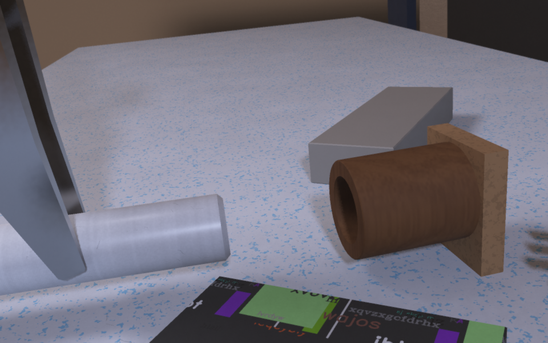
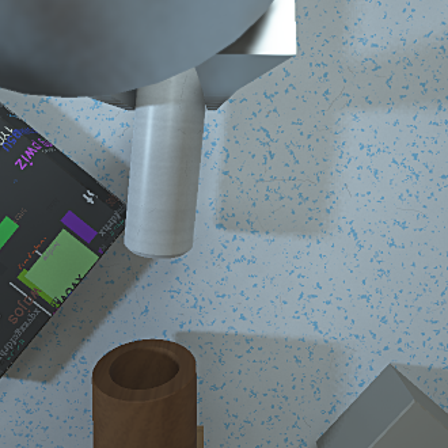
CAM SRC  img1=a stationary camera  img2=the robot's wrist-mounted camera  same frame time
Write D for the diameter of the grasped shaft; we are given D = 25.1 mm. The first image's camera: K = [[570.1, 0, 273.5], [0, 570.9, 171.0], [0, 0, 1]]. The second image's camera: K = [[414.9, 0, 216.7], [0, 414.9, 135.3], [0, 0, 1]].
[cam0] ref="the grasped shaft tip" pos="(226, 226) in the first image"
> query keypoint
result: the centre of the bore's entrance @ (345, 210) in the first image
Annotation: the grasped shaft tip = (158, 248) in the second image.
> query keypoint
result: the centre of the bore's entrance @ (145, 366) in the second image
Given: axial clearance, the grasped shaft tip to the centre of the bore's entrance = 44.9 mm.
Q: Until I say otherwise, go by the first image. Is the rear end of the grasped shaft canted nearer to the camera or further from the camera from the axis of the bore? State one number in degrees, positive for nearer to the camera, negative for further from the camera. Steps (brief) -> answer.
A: If it were straight, the grasped shaft would be seen about 85° from end-on
It's seen about 90° from end-on
Its rear end leans 90 - 85 = 5° further from the camera, so its leading end points nearer to the camera
Answer: -5
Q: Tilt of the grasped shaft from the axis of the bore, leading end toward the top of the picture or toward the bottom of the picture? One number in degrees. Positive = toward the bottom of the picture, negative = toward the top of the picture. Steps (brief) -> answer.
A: Leading end at (226, 226)
50 mm back along its center line: (90, 246)
If it were straight, that would be at (88, 251)
The difference has a component of 5.0 px toward the top of the picture
At about 2.78 px/mm, that's 5.0 / 2.78 = 1.8 mm
Its rear end leans asin(1.8 / 50) = 2° that way, so its leading end points toward the bottom of the picture
Answer: 2
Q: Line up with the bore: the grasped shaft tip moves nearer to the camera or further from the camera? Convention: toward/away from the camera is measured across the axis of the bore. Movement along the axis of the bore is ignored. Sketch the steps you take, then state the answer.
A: The first image: leading end at (226, 226), bore at (345, 210)
The second image: leading end at (158, 248), bore at (145, 366)
Let g be the gap along the axis, d the offset away from the first image's camera, and s the offset downward in the first image
s ≈ -2.2 mm
In the first image it looks 44.3 mm out along the axis: 0.96 g + 0.29 d = 44.3
In the second image it looks 5.2 mm across the axis (right is positive): 0.97 d - 0.25 s = 5.2
Solving: g = 44.7 mm, d = 4.8 mm
Answer: Nearer
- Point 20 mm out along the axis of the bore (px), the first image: (294, 219)
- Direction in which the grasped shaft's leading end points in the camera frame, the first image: [0.99, -0.14, 0.10]
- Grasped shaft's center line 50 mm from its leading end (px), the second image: (170, 112)
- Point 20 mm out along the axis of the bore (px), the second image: (144, 314)
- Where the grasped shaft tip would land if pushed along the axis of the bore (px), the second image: (159, 366)
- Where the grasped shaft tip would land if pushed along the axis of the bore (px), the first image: (340, 205)
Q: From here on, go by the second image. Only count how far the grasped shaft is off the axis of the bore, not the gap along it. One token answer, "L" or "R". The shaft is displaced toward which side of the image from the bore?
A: R
